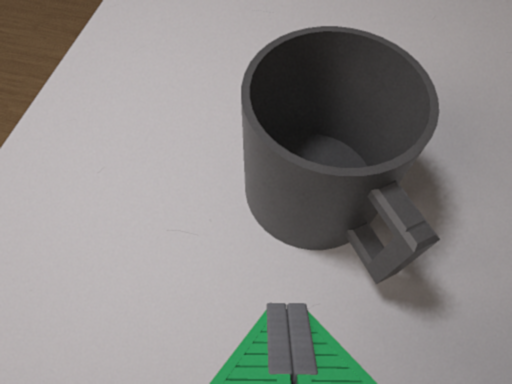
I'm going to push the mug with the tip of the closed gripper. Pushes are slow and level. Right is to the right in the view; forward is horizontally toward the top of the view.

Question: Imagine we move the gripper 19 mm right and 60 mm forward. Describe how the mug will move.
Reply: It slides along with almost no turn.

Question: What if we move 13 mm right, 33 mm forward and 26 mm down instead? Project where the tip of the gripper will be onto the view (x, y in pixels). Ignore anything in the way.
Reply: (307, 251)

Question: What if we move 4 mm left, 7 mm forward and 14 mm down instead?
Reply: (270, 307)

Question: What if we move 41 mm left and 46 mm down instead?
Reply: (184, 338)

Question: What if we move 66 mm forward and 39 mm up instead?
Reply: (287, 82)

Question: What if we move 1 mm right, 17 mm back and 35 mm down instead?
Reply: (283, 381)
